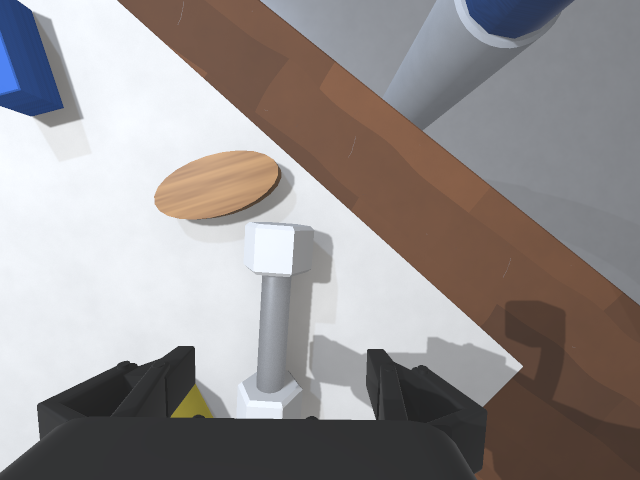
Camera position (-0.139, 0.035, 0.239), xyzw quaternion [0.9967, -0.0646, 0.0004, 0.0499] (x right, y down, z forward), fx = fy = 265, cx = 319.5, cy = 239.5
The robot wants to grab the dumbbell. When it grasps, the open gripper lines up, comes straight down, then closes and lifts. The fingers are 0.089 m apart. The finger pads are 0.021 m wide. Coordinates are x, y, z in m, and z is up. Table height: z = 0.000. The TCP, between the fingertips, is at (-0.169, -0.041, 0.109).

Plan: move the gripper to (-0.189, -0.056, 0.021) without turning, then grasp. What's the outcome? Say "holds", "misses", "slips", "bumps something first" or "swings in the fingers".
holds

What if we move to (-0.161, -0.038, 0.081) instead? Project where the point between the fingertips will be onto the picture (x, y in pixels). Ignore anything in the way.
(299, 333)

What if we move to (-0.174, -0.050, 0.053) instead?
(285, 335)

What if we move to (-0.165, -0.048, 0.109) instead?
(289, 377)

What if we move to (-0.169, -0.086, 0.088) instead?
(296, 415)

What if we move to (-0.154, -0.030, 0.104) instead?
(306, 338)

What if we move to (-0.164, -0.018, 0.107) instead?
(283, 321)

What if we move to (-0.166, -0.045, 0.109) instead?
(287, 372)
